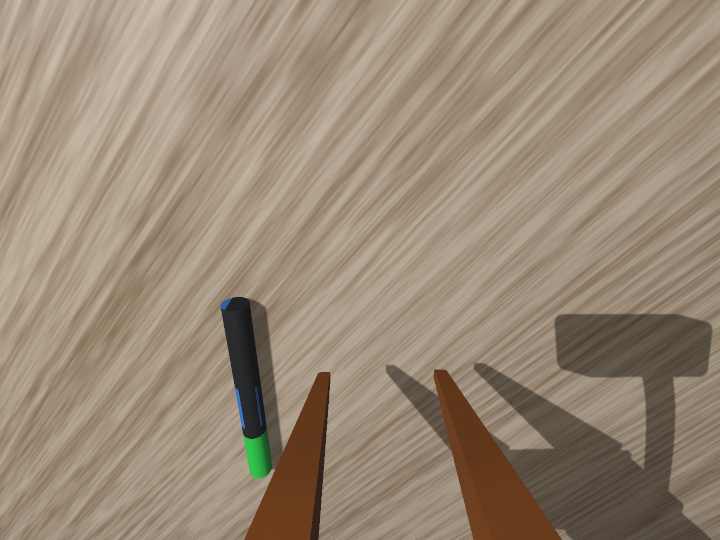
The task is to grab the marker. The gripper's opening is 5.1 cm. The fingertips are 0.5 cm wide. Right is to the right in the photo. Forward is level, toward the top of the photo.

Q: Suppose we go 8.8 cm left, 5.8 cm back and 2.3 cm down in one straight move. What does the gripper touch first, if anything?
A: Nothing
